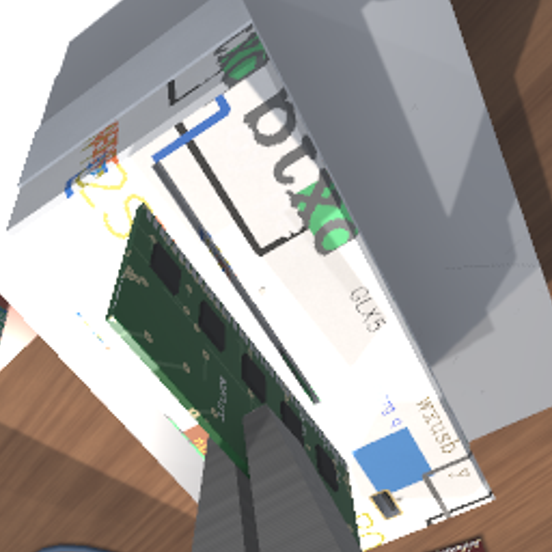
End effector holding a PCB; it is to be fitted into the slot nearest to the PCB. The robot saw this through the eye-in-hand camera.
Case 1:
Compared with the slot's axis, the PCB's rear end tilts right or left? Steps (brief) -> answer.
Leading end at (254, 349)
10 mm back along its center line: (255, 377)
If it were straight, that would be at (260, 378)
The difference has a component of 4.9 px left
At about 5.08 px/mm, that's 4.9 / 5.08 = 1.0 mm
Its rear end leans asin(1.0 / 10) = 6° that way, so its leading end points right
Final answer: Left
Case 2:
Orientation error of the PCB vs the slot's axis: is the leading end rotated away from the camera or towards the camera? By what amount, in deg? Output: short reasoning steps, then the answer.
If it were straight, the PCB would be seen about 36° from end-on
It's seen about 33° from end-on
Its rear end leans 36 - 33 = 3° towards the camera, so its leading end points away from the camera
Final answer: Away, 3°
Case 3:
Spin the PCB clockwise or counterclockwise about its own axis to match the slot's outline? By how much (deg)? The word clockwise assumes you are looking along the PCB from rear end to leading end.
Clockwise, 4°
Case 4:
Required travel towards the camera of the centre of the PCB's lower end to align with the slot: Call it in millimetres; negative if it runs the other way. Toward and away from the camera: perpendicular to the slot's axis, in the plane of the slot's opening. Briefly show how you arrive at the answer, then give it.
Leading end at (254, 349), slot at (247, 299)
Gap along the axis ≈ 23.5 mm
Pushed straight in, it lands at (242, 291)
Its miss has a component of 8.1 px towards the camera
Scale that way ≈ 3.67 px/mm
Offset = 8.1 / 3.67 = 2.2 mm
Final answer: -2.2
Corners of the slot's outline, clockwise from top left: (155, 171), (163, 166), (318, 398), (312, 401)
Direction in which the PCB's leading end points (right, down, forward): [0.08, -0.64, 0.77]
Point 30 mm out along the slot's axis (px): (263, 375)
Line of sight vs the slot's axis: 32°
